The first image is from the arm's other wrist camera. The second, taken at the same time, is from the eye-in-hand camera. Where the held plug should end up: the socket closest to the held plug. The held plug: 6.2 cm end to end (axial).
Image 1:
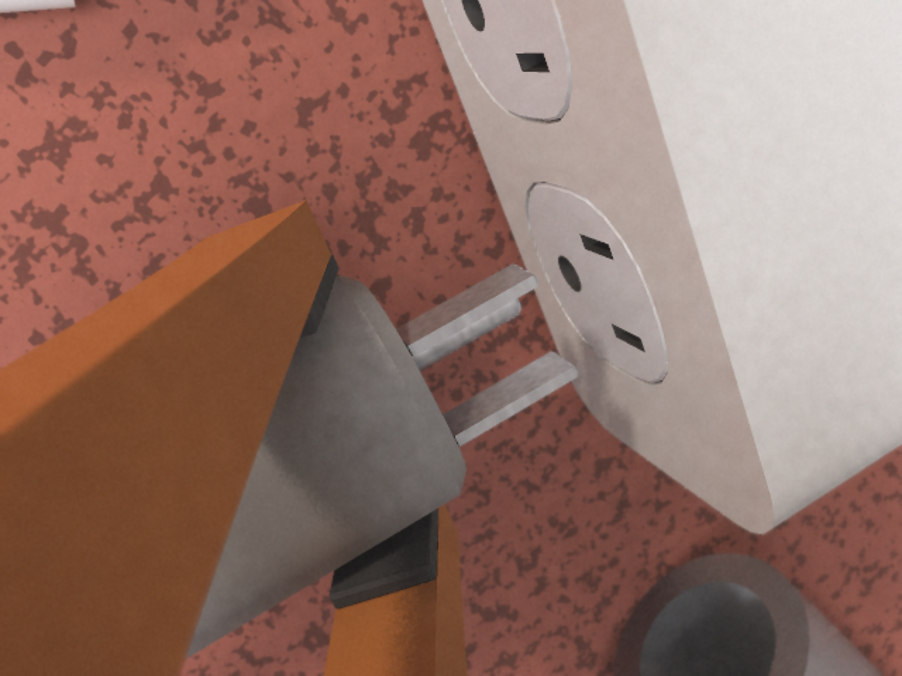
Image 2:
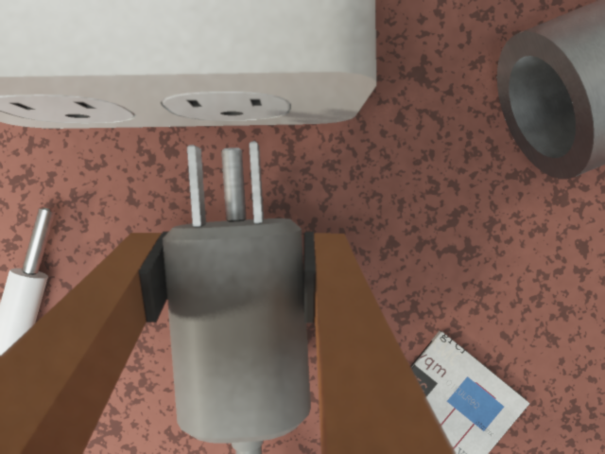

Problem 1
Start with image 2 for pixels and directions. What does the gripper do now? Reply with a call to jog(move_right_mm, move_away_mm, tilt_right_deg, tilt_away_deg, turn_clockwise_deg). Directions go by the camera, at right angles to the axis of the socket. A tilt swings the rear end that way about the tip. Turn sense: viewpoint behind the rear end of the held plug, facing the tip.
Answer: jog(0.4, -1.3, -2, -2, 1)
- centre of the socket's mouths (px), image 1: (591, 283)
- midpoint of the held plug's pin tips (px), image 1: (530, 308)
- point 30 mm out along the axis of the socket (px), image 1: (381, 400)
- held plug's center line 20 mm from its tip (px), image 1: (390, 388)
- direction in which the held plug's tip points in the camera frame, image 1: [0.86, -0.49, 0.15]
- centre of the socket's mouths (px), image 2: (228, 108)
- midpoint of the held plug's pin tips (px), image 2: (227, 146)
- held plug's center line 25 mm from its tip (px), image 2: (235, 258)
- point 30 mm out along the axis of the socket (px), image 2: (232, 245)
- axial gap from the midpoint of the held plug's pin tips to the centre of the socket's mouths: 8.1 mm
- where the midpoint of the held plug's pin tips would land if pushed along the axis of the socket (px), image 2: (226, 109)
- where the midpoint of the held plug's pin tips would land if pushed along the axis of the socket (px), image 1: (585, 278)
